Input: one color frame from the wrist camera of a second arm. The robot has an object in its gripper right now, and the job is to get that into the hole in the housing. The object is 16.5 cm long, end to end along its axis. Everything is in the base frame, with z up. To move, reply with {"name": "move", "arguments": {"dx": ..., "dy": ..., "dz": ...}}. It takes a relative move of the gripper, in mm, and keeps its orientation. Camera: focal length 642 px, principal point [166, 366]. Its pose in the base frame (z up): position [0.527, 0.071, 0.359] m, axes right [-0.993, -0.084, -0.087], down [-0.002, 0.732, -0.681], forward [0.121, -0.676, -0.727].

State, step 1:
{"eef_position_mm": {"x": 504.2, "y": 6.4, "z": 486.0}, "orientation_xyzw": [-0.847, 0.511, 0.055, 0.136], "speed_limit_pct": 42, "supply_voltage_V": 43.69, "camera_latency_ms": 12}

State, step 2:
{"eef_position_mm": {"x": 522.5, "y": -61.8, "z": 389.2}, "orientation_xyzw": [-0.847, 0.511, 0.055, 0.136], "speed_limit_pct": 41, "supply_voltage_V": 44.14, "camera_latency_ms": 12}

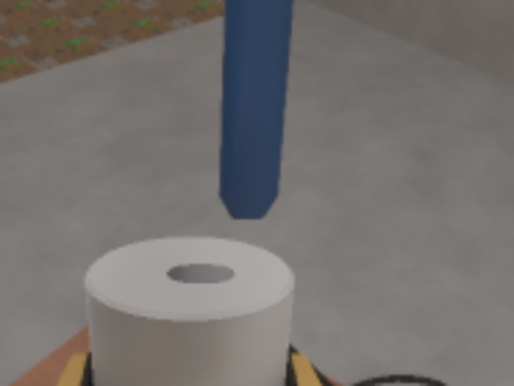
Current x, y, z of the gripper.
{"x": 522.5, "y": -61.8, "z": 389.2}
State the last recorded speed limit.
41%
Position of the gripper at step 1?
{"x": 504.2, "y": 6.4, "z": 486.0}
